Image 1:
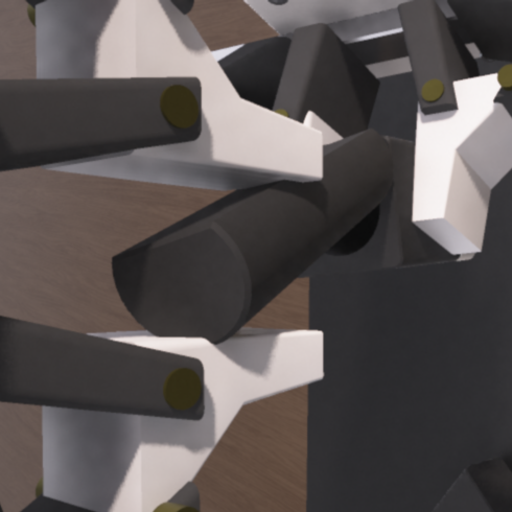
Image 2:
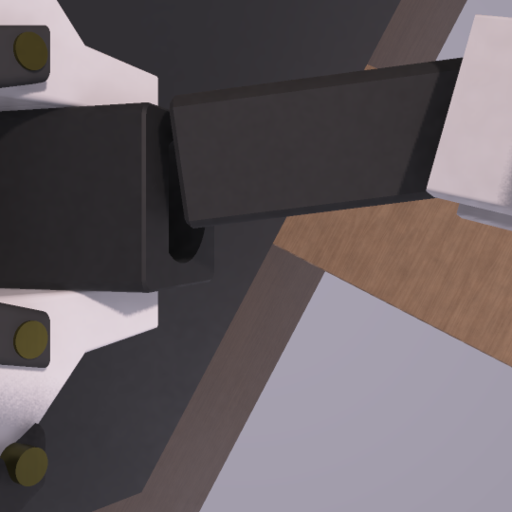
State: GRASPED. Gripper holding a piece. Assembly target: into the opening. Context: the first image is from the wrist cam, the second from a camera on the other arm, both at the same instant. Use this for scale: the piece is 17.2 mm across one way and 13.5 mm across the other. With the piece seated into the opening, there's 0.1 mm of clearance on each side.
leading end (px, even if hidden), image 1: [348, 166]
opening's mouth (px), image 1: [337, 208]
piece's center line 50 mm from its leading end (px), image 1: [223, 250]
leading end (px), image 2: [180, 162]
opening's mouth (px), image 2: [183, 200]
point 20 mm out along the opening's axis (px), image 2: [324, 198]
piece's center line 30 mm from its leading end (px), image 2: [413, 133]
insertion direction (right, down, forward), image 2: [-0.95, 0.00, 0.33]
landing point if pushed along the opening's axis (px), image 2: [162, 163]
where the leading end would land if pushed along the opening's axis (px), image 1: [355, 167]

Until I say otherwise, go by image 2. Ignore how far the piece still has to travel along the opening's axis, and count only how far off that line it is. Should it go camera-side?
No.

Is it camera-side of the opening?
Yes.

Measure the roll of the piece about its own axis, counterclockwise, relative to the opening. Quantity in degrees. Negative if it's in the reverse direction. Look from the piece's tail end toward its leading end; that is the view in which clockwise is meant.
10.0

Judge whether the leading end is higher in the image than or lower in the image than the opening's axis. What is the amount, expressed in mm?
higher, 5.0 mm

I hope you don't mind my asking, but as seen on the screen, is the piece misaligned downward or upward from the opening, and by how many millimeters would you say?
Upward, 5.0 mm

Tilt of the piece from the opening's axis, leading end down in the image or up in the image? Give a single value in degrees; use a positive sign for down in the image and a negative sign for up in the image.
5.9

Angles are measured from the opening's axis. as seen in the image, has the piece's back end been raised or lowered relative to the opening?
it's been raised.

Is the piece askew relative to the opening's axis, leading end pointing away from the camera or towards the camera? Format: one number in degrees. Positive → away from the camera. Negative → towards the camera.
-17.1

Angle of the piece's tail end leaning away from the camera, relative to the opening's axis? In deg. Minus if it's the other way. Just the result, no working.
17.1
